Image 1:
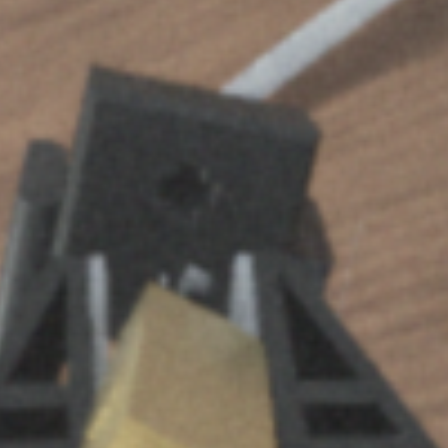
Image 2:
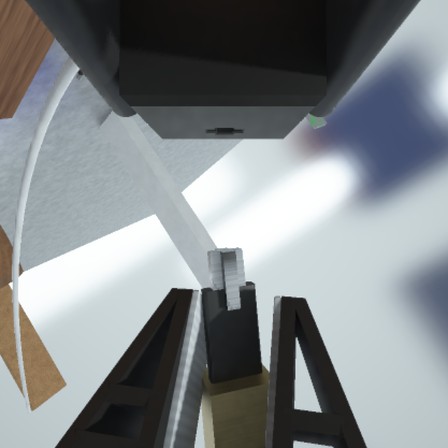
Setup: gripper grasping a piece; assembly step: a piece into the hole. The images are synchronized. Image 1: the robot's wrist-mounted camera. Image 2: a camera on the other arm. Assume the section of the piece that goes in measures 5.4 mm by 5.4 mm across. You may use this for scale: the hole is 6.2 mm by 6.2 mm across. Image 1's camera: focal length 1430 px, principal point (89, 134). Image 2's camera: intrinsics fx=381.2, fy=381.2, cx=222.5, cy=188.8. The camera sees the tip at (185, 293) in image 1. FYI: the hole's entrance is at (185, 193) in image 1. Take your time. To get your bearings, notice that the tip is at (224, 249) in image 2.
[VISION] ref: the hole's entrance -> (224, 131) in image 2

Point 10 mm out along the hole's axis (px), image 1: (190, 216)
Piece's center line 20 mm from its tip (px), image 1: (180, 357)
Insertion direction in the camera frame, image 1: [0.01, -0.20, 0.98]
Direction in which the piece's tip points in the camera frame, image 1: [0.09, -0.16, 0.98]
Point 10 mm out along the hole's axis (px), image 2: (224, 187)
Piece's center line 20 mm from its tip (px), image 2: (235, 372)
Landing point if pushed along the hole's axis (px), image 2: (224, 125)
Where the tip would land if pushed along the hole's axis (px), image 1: (174, 237)
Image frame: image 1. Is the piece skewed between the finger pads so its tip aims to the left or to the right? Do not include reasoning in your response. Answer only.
Right
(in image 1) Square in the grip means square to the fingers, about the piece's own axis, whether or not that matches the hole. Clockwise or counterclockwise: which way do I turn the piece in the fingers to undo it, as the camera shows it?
counterclockwise
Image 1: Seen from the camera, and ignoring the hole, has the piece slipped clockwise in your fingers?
Yes
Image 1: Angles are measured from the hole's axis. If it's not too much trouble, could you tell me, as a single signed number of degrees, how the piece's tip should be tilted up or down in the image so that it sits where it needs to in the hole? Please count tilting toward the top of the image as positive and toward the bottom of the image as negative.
+2°
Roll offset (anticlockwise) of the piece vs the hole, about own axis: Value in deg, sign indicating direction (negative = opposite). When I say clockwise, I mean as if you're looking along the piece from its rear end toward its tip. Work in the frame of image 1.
-15
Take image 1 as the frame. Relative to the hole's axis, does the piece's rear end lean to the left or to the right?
Left
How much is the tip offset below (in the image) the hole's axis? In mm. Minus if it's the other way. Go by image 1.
5.1
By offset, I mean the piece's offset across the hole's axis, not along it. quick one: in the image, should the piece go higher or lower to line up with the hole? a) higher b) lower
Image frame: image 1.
a
